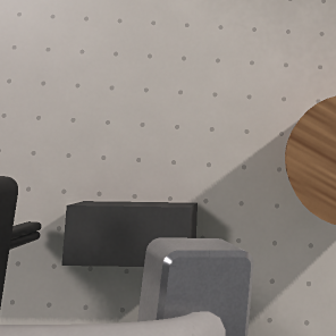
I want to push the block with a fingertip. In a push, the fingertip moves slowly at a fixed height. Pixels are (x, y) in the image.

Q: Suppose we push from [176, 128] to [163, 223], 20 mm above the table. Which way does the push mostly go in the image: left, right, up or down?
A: down

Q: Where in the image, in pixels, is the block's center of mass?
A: [133, 232]

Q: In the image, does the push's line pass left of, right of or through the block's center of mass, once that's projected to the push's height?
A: Right of it

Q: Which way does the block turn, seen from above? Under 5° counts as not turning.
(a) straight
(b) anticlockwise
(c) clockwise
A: c
